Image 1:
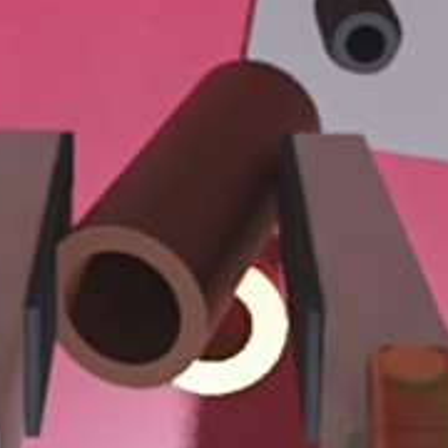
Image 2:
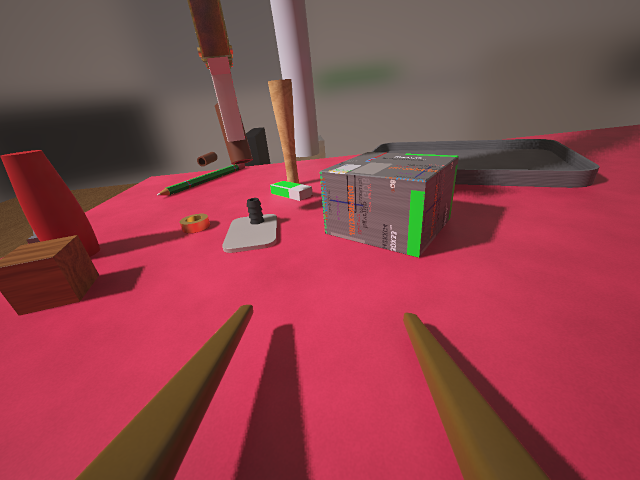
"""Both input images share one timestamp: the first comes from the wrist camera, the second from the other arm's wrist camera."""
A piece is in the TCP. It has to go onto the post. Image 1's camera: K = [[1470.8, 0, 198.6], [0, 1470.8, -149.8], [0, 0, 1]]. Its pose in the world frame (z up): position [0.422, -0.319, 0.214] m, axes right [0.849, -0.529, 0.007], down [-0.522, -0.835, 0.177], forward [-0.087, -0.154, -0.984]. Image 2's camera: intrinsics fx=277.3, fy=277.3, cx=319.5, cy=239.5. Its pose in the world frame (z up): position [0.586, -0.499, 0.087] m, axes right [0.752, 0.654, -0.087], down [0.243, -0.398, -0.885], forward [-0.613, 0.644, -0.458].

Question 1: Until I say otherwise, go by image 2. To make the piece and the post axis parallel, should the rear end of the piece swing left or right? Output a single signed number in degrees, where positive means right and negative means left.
4.1

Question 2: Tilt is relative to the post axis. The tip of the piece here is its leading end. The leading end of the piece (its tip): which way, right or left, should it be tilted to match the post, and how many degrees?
Left, 4.1°

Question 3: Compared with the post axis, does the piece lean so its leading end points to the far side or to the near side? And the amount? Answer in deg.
near side, 19.3°

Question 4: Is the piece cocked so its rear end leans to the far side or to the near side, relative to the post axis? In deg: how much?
far side, 19.3°

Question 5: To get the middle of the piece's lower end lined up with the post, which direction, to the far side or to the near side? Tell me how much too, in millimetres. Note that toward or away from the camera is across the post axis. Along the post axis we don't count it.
near side, 16 mm

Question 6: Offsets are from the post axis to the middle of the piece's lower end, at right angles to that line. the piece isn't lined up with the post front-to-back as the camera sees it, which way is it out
back, away from the camera

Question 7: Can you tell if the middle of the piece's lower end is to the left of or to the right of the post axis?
left

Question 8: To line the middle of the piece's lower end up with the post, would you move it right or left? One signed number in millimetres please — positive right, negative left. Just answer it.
2
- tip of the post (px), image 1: [365, 44]
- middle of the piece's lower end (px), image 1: [254, 123]
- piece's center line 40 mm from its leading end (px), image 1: [131, 294]
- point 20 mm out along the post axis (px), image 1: [385, 94]
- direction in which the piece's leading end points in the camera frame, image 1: [0.32, -0.23, 0.92]
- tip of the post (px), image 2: [252, 199]
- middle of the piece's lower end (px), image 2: [242, 161]
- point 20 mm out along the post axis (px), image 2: [247, 173]
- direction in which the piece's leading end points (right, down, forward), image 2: [0.24, 0.96, 0.16]
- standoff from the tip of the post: 26 mm
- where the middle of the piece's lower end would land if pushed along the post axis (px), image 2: [249, 194]
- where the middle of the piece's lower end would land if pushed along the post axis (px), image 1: [246, 55]
